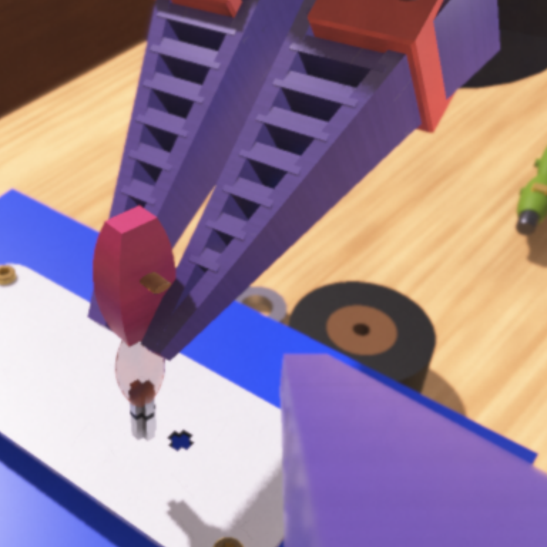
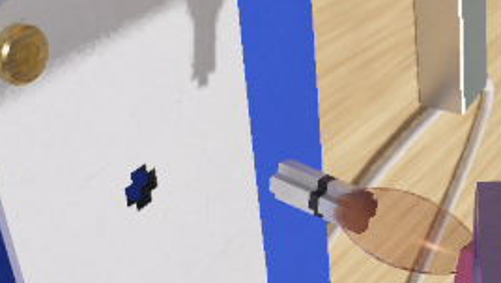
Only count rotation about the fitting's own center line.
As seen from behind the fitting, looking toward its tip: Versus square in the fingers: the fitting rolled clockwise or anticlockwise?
clockwise

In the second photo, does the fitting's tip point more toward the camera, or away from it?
away

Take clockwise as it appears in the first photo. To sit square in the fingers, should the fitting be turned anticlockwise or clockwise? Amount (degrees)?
14° anticlockwise

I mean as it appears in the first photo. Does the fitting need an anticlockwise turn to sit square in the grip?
yes
